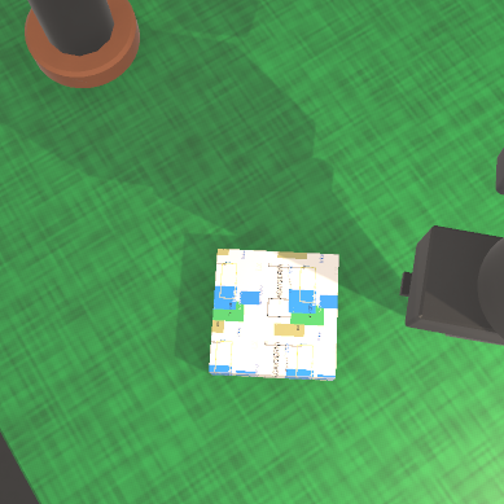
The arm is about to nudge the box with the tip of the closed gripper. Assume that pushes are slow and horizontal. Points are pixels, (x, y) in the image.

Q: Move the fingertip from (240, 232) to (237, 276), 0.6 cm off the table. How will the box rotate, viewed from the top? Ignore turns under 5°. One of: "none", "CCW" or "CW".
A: CCW
